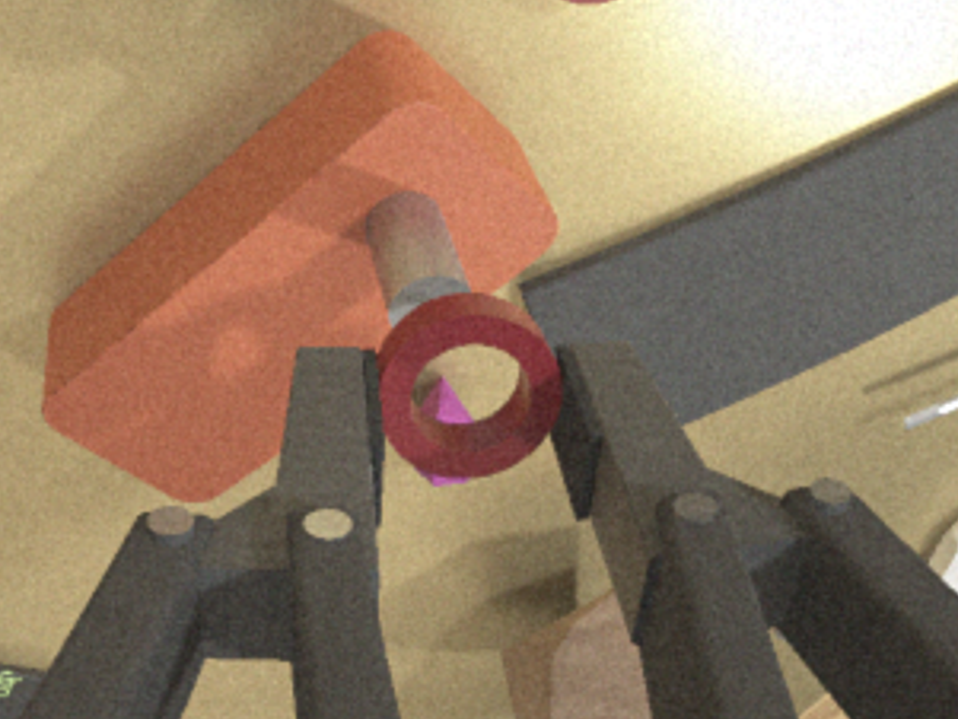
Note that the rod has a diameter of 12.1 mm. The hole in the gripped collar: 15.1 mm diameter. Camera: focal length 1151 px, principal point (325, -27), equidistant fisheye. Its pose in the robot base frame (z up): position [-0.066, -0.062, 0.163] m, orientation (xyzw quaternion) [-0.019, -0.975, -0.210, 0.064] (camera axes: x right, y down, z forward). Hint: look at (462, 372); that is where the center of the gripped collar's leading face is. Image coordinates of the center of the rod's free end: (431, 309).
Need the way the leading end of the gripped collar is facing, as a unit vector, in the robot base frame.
[-0.11, 0.33, -0.94]
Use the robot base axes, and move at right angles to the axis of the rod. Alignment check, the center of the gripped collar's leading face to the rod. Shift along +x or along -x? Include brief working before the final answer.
Move right ≈ -1.3 mm, along [-0.96, -0.28, 0.00]
Move farther from the camera ≈ -0.5 mm, along [-0.28, 0.96, 0.00]
x: -1.3 × -0.96 + -0.5 × -0.28 = 1.4 mm
So: +x
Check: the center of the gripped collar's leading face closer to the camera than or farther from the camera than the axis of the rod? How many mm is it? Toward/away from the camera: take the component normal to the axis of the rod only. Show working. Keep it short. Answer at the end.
Leading end at (462, 372), rod at (431, 309)
Gap along the axis ≈ 13.2 mm
Pushed straight on, it lands at (441, 308)
Its miss has a component of 2.6 px farther from the camera
Scale that way ≈ 5.19 px/mm
Offset = 2.6 / 5.19 = 0.5 mm
So: Farther, 0.5 mm
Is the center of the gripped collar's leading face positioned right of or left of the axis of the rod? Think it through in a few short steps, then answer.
Leading end at (462, 372), rod at (431, 309)
Gap along the axis ≈ 13.2 mm
Pushed straight on, it lands at (441, 308)
Its miss has a component of 9.3 px right
Scale that way ≈ 7.21 px/mm
Offset = 9.3 / 7.21 = 1.3 mm
So: Right
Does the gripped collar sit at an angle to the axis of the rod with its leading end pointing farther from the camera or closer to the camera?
Farther
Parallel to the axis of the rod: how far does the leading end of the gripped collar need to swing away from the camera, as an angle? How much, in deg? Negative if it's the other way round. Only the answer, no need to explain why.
-20
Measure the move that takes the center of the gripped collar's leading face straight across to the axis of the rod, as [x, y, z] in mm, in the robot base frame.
[1.4, -0.1, 0.0]
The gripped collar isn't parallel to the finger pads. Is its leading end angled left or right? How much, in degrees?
0°
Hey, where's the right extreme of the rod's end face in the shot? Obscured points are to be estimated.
(472, 295)
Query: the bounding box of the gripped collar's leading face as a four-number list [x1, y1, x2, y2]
[374, 292, 549, 449]
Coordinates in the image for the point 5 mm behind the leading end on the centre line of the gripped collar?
(467, 389)
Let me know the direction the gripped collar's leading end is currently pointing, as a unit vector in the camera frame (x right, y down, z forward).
[-0.01, -0.09, 1.00]
